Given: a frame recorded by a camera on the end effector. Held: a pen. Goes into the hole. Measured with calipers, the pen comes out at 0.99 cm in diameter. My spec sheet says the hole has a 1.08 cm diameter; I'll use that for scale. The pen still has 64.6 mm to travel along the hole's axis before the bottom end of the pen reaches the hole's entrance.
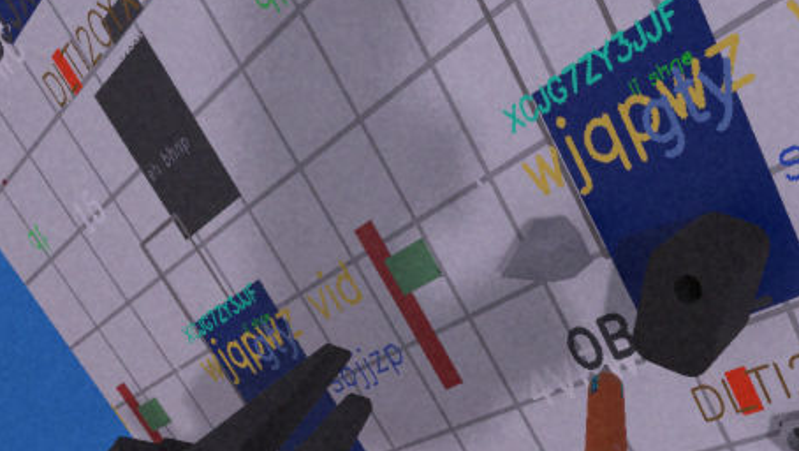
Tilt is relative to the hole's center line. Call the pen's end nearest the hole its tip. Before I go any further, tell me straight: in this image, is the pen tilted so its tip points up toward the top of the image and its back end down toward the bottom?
No
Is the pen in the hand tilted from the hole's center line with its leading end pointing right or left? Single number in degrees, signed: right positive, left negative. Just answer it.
-26
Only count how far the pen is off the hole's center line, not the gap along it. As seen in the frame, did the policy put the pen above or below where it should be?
Below
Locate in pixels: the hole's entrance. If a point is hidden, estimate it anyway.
(686, 290)
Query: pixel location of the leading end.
(605, 366)
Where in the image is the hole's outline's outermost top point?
(687, 275)
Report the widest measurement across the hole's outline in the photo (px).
30 px
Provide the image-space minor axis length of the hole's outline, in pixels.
27 px
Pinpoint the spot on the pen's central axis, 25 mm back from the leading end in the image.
(605, 397)
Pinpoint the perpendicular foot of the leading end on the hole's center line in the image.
(606, 360)
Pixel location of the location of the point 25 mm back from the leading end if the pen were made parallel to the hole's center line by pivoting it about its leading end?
(565, 402)
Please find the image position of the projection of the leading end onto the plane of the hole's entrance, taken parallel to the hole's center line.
(686, 295)
